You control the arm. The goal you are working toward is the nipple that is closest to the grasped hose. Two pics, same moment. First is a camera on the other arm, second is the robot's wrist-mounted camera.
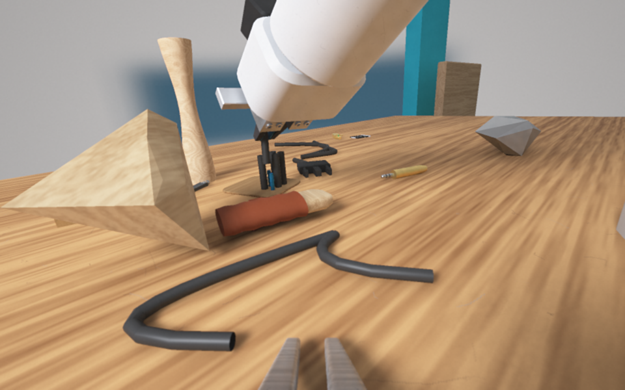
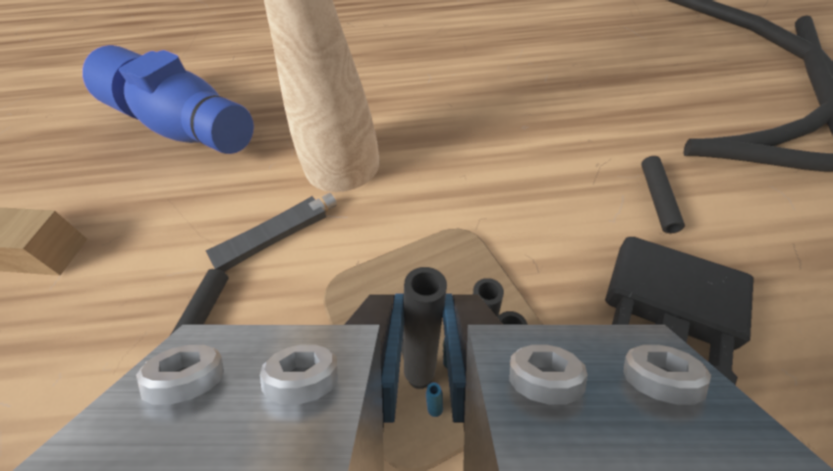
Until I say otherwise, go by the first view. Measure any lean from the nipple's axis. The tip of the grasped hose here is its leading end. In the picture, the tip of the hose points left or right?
left
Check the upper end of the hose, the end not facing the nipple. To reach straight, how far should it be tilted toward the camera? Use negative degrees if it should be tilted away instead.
6°
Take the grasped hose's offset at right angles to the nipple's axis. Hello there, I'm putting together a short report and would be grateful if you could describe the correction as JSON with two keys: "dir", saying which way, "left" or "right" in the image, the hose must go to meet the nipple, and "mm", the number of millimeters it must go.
{"dir": "right", "mm": 3}
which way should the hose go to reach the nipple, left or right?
right
